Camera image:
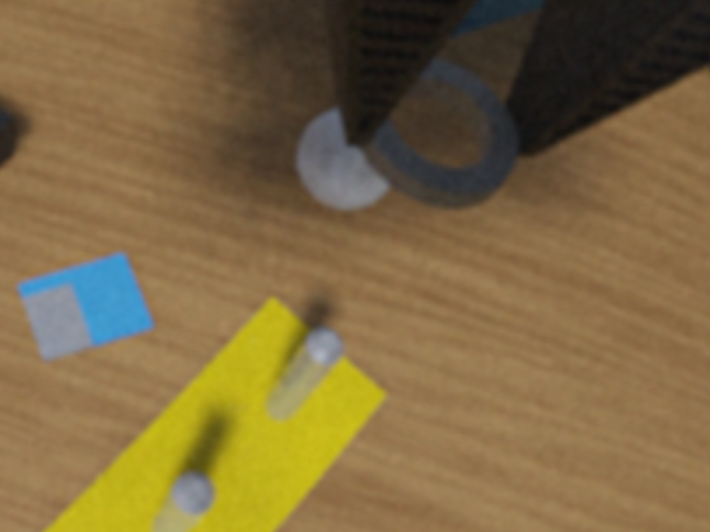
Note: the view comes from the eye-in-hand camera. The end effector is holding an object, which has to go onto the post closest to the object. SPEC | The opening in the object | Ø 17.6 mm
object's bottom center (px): (431, 138)
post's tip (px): (328, 342)
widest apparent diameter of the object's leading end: 168 px
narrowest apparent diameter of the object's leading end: 119 px
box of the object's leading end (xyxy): [351, 73, 506, 210]
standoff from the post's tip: 65.2 mm
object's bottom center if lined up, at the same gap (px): (441, 183)
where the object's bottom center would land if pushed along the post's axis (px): (324, 307)

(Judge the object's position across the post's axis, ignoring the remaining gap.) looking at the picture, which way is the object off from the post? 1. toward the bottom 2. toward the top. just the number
2

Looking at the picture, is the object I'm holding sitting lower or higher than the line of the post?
higher

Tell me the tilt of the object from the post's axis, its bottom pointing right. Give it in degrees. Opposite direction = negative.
0
